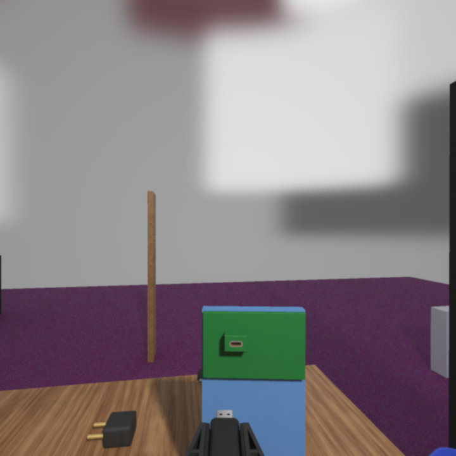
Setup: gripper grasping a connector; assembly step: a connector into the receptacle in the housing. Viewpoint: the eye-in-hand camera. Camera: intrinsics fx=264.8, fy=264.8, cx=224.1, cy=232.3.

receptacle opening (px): (235, 343)
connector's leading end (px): (224, 412)
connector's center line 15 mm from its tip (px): (224, 435)
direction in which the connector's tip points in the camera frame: [0.00, 0.00, 1.00]
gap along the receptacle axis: 80 mm
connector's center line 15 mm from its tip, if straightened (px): (223, 435)
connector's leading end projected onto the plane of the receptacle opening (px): (228, 343)
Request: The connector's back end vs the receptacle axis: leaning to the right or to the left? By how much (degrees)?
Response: 2.1° right
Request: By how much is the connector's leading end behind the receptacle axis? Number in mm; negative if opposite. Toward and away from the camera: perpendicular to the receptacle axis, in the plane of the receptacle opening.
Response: 0
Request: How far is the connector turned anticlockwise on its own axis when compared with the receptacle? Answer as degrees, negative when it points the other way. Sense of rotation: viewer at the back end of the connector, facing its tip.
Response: 0.0
